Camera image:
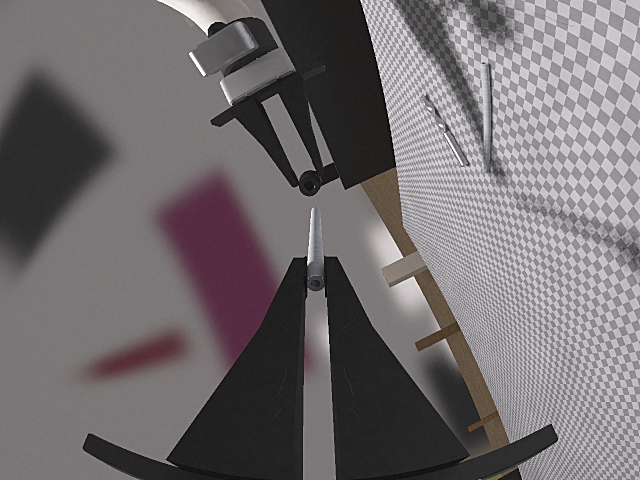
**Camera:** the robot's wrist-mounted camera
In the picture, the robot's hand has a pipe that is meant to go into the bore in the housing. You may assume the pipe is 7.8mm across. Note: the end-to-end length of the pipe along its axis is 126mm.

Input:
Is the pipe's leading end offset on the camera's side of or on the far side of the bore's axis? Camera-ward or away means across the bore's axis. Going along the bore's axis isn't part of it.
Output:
far side
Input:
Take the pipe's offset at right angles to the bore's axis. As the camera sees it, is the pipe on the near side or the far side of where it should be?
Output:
the far side
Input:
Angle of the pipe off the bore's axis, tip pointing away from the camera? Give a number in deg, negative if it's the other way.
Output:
5
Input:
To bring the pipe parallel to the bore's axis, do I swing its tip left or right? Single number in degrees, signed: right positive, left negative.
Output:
1
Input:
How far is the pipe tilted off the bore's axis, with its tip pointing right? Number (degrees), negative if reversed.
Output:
-1
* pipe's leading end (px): (315, 211)
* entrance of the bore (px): (309, 186)
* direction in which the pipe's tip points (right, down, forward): [-0.01, -0.34, 0.94]
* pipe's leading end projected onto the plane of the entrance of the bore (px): (315, 209)
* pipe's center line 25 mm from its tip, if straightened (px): (314, 221)
